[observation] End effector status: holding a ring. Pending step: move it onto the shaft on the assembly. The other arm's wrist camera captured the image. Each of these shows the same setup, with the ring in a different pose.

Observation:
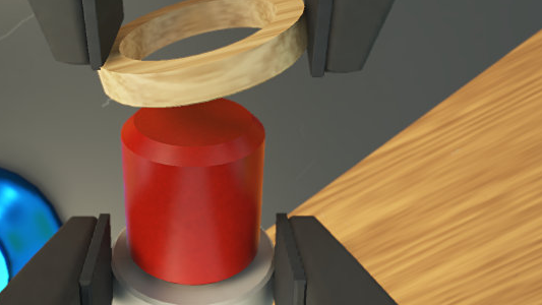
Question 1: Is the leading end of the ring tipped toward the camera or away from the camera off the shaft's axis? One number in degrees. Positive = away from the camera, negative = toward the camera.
1

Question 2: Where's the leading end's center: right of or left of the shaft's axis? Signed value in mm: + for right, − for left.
1.7

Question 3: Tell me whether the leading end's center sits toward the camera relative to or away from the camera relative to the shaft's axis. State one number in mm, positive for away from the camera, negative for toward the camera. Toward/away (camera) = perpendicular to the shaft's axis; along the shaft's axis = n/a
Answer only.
-1.9

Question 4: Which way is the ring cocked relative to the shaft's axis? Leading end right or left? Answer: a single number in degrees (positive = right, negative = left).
14

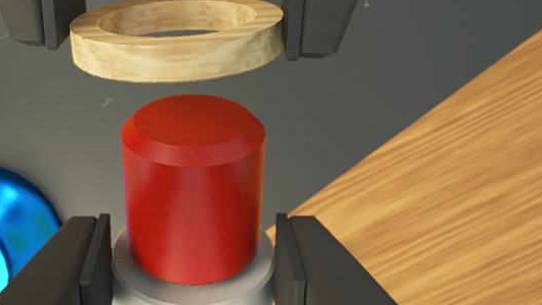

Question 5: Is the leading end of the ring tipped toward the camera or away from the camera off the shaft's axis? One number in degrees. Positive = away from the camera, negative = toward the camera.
-4

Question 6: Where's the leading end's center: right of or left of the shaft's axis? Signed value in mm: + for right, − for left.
-2.1

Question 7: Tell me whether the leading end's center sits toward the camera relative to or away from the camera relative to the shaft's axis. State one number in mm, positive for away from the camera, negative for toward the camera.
-0.4

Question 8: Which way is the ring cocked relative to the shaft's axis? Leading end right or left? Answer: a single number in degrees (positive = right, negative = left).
3

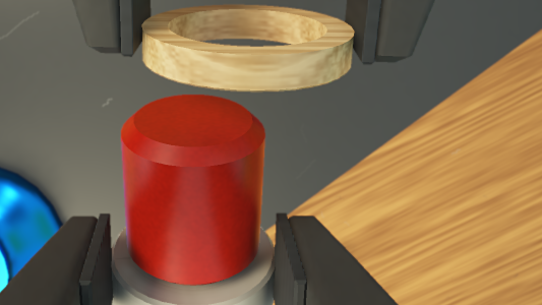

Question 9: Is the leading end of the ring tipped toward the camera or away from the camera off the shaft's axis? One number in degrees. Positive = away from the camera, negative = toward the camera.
-4

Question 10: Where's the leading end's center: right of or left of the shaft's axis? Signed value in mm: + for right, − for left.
7.6

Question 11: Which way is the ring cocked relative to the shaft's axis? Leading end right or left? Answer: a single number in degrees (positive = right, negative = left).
0

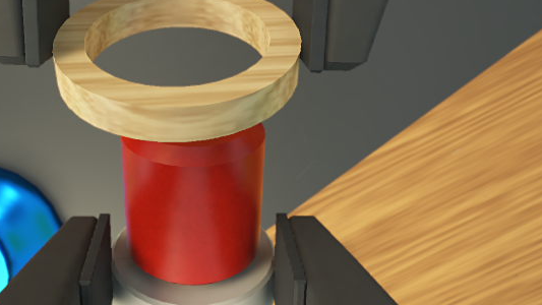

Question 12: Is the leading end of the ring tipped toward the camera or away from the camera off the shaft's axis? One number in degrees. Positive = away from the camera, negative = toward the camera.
11

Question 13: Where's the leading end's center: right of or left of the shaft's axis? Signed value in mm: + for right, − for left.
-2.0

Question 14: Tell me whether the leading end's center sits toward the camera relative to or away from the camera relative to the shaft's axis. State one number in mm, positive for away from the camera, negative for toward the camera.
-11.6

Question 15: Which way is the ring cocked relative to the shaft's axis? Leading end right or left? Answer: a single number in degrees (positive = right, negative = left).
1

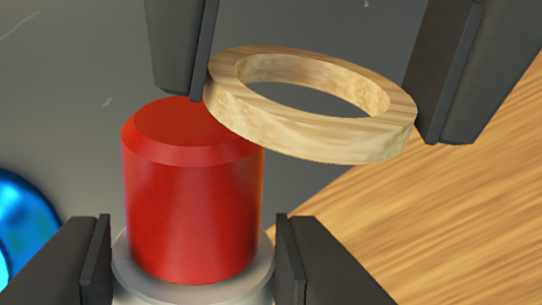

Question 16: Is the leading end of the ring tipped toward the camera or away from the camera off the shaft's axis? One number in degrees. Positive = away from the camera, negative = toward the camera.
-2

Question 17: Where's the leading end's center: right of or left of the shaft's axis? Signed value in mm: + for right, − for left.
16.2

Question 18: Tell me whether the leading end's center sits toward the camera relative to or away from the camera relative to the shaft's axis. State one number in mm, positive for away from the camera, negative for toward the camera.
-1.6

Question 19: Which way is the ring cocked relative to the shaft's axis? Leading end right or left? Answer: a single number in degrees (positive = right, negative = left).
-9

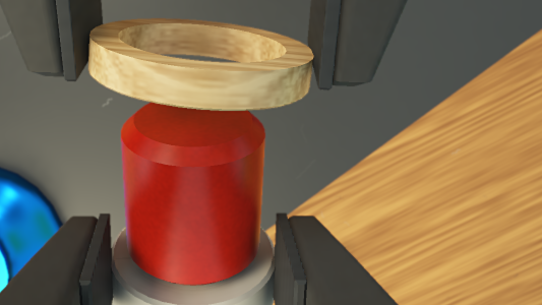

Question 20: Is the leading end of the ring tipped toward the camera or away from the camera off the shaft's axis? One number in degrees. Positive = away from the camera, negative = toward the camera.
-7

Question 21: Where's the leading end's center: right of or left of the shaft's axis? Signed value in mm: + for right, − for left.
0.8

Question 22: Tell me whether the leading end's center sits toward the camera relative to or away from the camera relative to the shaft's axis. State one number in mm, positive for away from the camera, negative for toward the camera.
-5.9

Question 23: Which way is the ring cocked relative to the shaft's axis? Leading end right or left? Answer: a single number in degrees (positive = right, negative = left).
-5

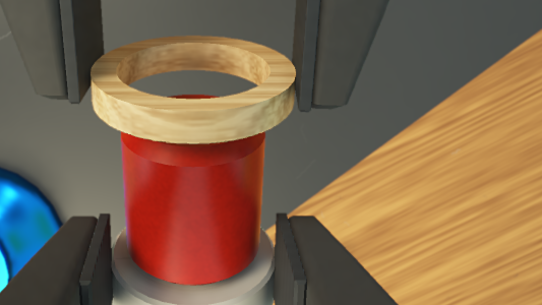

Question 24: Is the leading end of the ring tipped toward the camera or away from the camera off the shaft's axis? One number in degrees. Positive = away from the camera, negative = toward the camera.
0

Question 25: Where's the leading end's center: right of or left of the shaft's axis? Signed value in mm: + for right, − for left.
0.0

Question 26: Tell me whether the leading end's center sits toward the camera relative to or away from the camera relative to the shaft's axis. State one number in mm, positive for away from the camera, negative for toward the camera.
0.2

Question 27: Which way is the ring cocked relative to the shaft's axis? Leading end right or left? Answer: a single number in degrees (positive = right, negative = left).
0

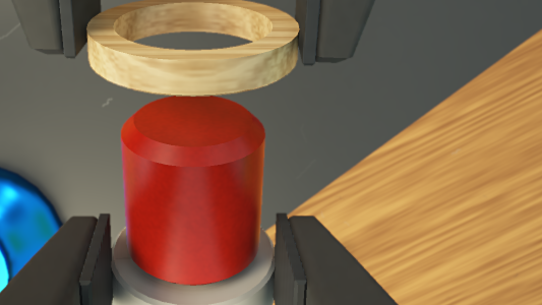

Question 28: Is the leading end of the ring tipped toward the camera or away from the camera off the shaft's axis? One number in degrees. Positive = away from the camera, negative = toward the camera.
0

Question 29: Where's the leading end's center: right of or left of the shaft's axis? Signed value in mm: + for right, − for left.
0.0

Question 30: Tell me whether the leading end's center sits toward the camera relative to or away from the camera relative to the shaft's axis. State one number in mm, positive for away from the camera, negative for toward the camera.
0.0

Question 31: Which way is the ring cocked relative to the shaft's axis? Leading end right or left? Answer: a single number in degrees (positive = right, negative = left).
0
